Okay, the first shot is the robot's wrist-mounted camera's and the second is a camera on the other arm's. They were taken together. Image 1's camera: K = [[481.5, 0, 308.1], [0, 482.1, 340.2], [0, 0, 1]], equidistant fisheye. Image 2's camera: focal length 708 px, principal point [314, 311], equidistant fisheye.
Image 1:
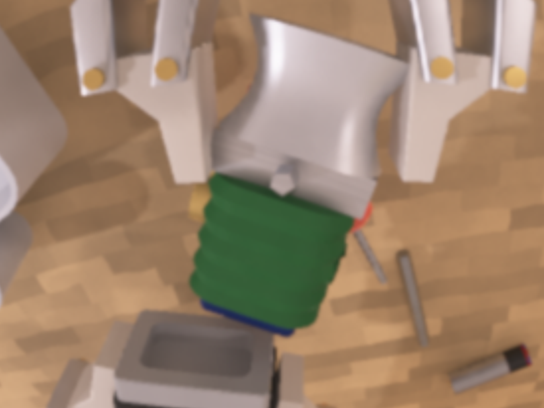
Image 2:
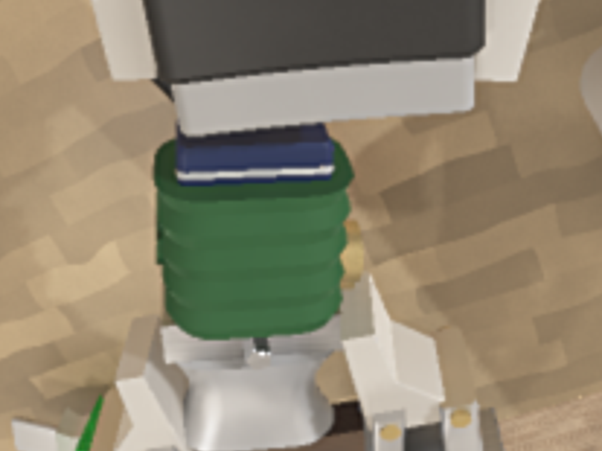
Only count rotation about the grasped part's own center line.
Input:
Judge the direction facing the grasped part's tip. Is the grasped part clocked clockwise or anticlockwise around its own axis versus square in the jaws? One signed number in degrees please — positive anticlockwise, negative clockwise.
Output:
10
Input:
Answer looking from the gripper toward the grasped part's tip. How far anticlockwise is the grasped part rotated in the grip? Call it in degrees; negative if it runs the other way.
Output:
-10
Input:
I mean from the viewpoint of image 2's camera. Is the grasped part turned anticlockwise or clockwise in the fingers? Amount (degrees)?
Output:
anticlockwise, 10°
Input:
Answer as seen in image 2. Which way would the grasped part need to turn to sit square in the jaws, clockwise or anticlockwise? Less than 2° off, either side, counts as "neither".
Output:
clockwise
